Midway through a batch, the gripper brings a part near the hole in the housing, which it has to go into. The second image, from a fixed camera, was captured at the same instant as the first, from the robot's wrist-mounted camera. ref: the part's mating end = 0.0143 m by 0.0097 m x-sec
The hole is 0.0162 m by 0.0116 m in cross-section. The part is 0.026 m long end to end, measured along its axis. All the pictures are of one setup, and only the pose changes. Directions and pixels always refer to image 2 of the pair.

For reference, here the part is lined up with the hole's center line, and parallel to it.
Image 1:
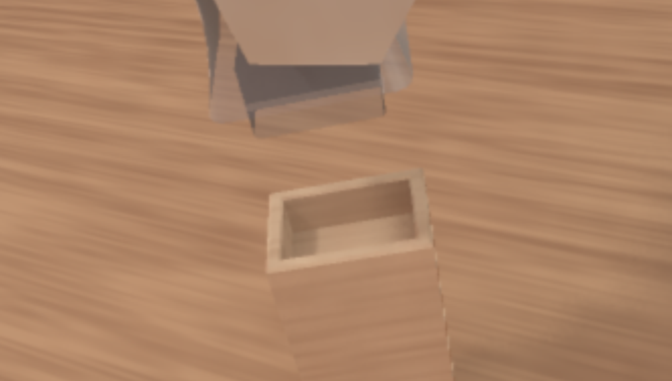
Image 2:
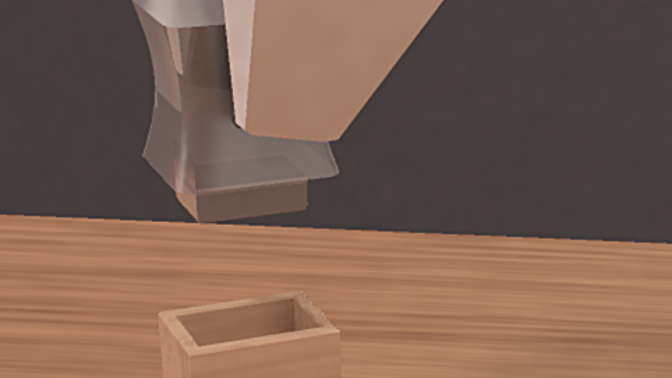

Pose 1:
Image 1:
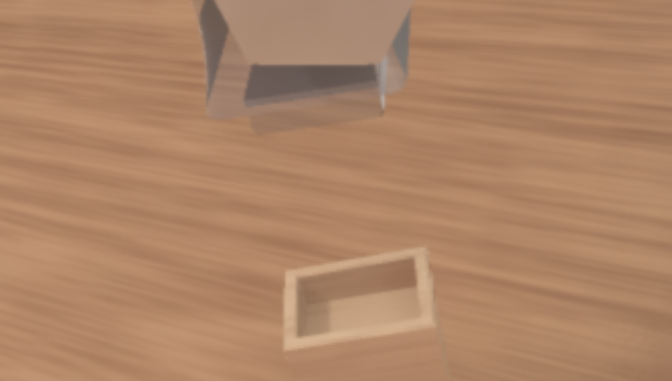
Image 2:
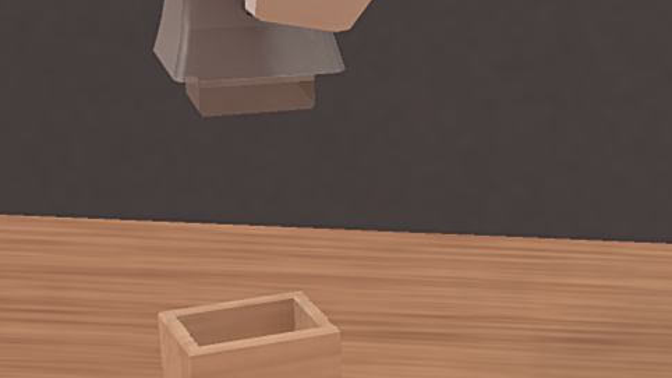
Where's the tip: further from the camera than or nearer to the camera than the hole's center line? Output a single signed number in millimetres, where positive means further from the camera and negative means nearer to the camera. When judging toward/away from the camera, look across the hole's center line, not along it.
1.1
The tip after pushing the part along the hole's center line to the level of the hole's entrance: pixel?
(260, 316)
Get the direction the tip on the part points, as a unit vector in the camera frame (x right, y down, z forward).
[-0.03, 0.92, 0.39]

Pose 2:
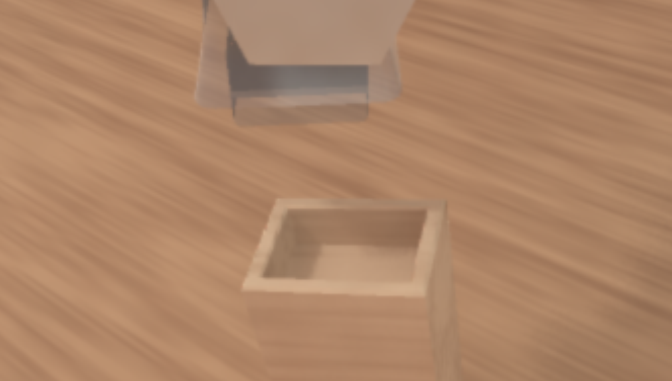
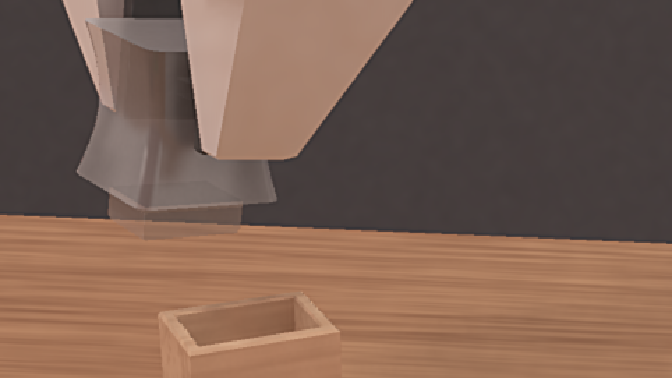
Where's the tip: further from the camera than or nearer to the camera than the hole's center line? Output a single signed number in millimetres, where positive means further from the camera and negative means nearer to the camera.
10.0
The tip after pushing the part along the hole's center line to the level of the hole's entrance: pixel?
(179, 296)
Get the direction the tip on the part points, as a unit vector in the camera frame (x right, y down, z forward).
[-0.15, 0.93, 0.33]
